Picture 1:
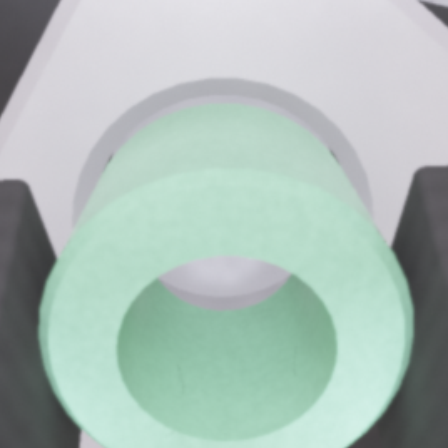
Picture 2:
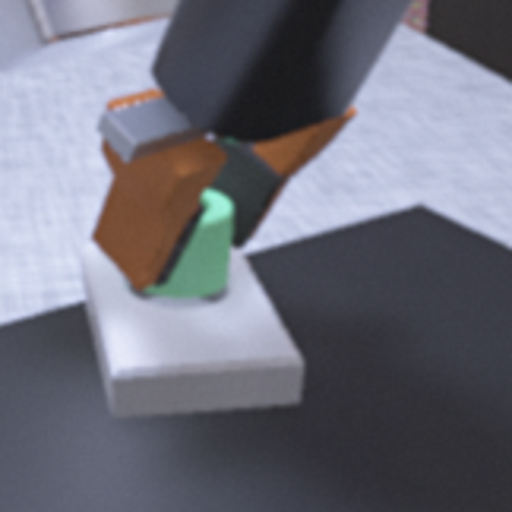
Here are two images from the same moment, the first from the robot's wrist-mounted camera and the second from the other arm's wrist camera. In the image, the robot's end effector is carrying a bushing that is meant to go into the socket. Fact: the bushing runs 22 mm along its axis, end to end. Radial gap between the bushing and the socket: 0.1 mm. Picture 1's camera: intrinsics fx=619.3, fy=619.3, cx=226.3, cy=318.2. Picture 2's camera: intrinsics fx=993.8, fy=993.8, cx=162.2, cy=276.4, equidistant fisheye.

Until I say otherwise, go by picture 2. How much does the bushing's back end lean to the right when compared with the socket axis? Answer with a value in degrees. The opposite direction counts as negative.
0

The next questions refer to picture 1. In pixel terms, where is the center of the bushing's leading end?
(223, 242)

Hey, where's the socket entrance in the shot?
(223, 236)

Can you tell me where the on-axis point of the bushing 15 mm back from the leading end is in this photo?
(225, 309)

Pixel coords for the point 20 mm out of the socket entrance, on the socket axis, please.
(226, 331)

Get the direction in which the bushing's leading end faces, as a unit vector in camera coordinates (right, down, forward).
[-0.02, -0.50, 0.86]

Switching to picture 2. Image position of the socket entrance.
(179, 280)

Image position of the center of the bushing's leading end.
(179, 275)

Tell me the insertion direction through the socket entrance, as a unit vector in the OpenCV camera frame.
[-0.03, 0.89, 0.46]

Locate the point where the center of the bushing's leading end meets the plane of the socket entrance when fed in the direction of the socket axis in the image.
(179, 280)

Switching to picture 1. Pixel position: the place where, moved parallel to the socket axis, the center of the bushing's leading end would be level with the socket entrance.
(223, 235)
